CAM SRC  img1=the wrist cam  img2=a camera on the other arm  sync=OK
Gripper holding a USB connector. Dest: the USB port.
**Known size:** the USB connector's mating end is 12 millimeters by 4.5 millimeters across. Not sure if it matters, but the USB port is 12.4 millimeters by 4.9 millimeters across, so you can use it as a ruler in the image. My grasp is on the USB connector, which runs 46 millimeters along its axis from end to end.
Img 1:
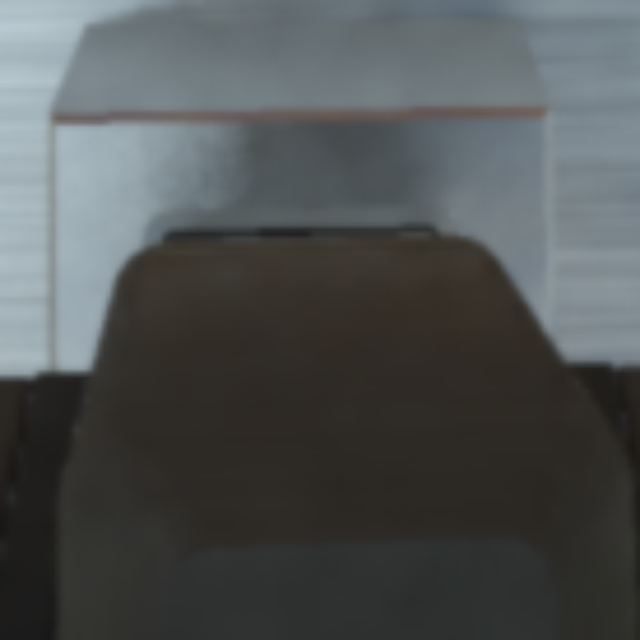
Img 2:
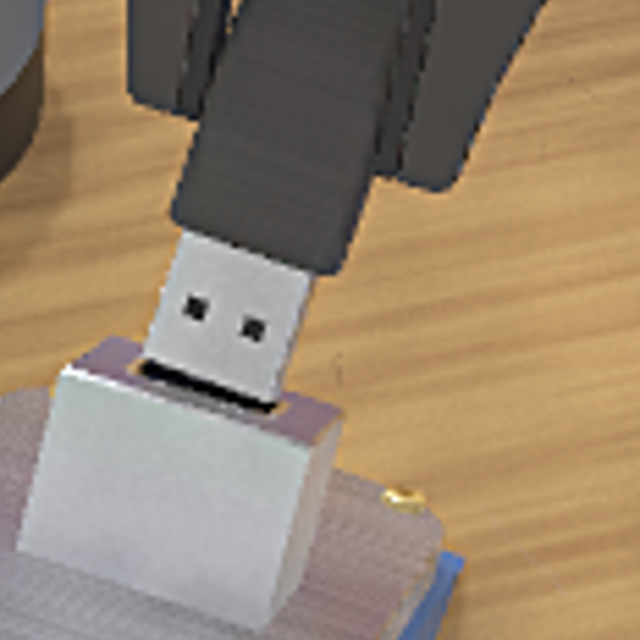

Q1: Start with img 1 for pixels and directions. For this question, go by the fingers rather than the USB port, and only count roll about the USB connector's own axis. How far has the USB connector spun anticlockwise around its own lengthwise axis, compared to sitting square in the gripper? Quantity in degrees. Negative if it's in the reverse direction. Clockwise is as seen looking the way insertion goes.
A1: 0.2
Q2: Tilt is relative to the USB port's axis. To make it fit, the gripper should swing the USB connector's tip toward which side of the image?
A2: Right
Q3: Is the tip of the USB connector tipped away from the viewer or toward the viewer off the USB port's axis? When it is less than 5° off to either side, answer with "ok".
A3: away
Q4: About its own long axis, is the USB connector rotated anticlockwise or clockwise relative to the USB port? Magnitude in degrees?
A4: 0.0°
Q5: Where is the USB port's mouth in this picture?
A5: (302, 283)
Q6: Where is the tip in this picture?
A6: (300, 288)
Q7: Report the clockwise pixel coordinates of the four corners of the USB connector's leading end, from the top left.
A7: (163, 238), (435, 231), (437, 338), (163, 346)
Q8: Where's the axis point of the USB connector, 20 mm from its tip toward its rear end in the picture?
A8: (318, 396)
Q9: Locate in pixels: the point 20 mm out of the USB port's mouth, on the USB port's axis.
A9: (298, 484)
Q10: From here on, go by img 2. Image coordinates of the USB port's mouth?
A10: (207, 387)
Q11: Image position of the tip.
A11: (208, 379)
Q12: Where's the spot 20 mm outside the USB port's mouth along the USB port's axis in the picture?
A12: (264, 168)
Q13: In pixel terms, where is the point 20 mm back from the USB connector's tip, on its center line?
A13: (282, 161)
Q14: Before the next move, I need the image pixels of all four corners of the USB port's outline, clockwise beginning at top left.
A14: (133, 371), (147, 360), (281, 403), (268, 415)
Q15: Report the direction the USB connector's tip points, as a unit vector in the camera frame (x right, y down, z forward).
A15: [-0.32, 0.95, 0.05]
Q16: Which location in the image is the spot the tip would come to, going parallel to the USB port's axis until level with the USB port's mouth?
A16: (206, 387)
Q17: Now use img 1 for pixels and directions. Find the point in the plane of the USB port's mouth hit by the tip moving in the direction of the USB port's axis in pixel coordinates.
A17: (300, 282)
